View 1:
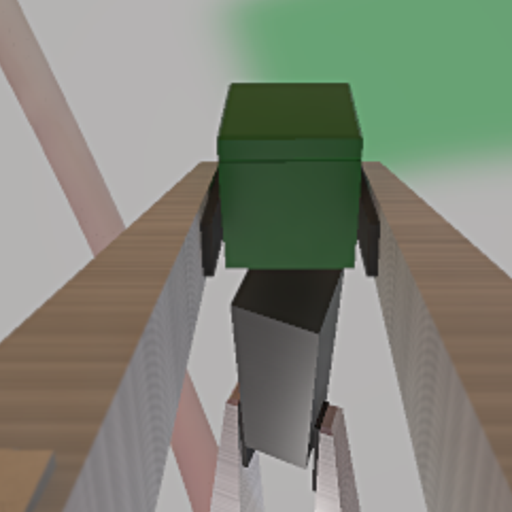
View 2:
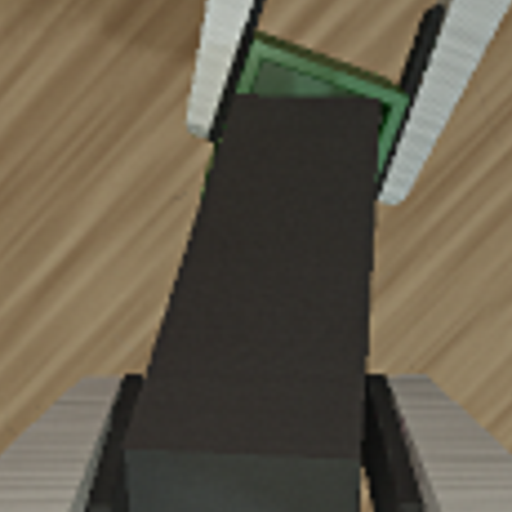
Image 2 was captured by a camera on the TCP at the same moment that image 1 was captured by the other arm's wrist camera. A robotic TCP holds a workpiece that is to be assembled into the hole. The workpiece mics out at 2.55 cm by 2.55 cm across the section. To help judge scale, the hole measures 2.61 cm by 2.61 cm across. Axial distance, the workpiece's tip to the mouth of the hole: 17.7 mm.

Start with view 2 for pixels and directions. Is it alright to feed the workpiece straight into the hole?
No. Swing the workpiece's back end 6° right and 14° toward the top of the picture, pivoting on its leading end. Turn it 20° clockwise, as seen from its back end. Then guide it straight in.
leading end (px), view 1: (289, 281)
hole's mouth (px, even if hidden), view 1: (289, 230)
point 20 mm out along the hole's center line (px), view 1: (290, 288)
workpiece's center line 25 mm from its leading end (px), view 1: (288, 327)
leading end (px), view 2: (306, 163)
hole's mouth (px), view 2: (303, 148)
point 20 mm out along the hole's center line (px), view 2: (307, 165)
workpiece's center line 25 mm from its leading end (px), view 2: (296, 226)
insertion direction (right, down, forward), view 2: [0.00, -0.35, 0.94]
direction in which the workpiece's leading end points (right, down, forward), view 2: [0.11, -0.57, 0.82]
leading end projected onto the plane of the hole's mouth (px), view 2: (302, 148)
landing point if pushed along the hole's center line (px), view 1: (289, 230)
